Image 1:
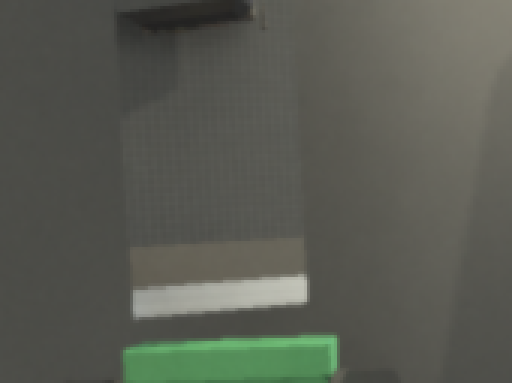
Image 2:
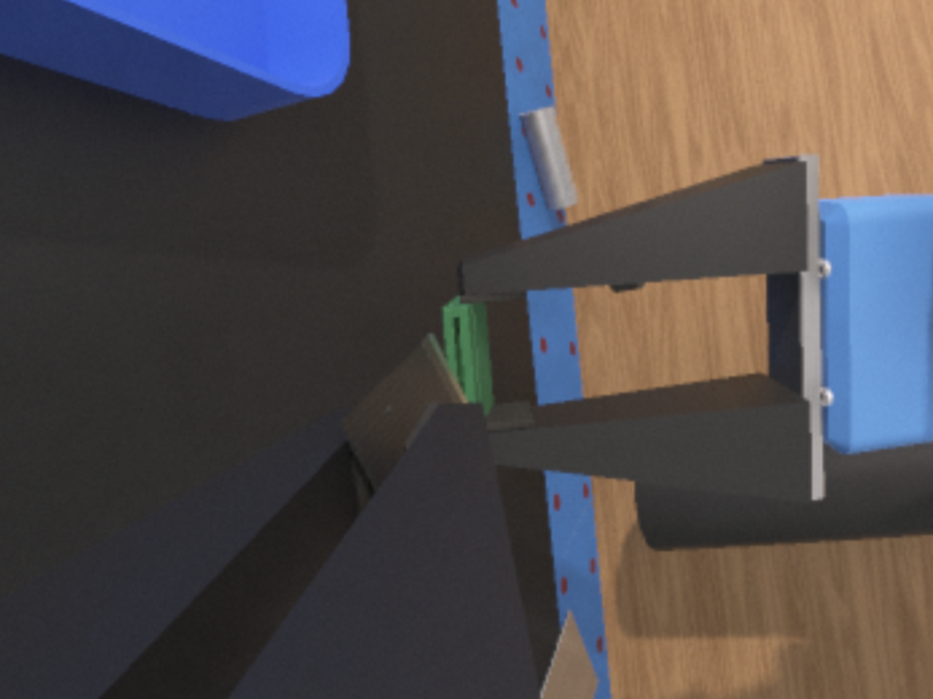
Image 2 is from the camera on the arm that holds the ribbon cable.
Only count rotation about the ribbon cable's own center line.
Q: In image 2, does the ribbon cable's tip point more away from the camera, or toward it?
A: away
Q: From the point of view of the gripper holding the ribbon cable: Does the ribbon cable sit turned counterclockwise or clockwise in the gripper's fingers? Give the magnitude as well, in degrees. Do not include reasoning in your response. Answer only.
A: 22° counterclockwise
